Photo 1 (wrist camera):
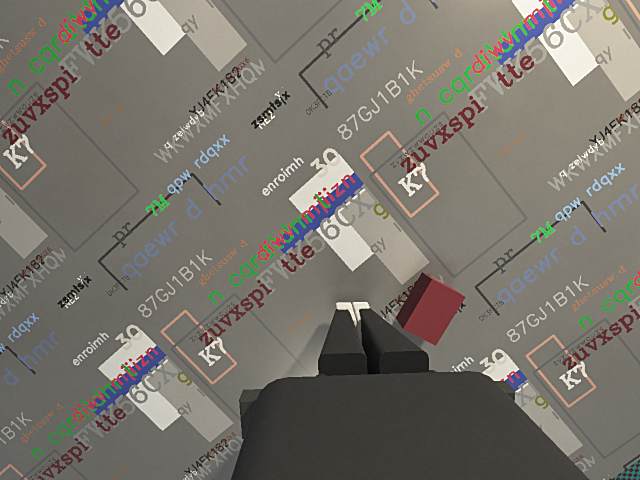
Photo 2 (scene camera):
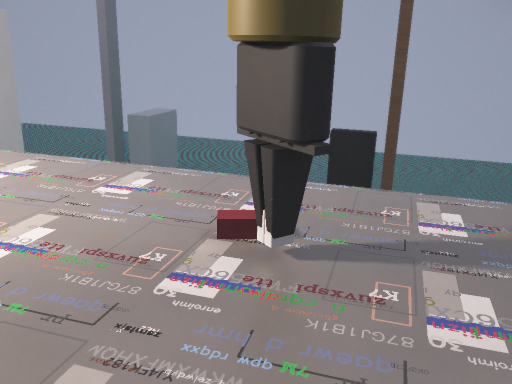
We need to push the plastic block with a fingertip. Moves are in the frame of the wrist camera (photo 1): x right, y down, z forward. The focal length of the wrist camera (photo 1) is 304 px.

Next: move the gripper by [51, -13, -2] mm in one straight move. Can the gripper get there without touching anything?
No.

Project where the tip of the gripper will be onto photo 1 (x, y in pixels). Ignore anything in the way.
[444, 297]

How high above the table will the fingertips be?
9 mm
